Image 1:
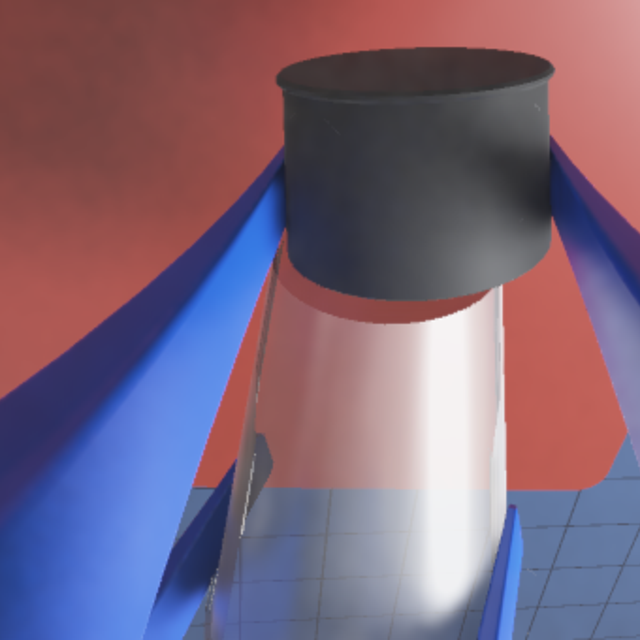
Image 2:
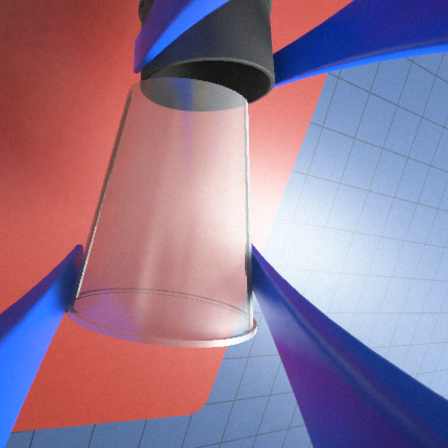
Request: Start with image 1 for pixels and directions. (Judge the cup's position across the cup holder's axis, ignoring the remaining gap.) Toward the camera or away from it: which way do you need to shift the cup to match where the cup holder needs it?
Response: Toward
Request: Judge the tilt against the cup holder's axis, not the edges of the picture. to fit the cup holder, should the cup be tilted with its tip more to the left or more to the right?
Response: left
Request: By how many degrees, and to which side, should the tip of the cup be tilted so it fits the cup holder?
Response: 5.5° to the left
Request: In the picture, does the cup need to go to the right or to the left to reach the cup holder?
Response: It needs to go to the right.
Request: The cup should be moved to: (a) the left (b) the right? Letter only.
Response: b
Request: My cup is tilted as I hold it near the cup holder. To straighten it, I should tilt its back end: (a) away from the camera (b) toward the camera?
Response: b
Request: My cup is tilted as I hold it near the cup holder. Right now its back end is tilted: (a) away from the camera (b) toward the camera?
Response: a
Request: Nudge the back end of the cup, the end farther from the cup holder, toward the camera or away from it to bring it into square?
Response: Toward the camera
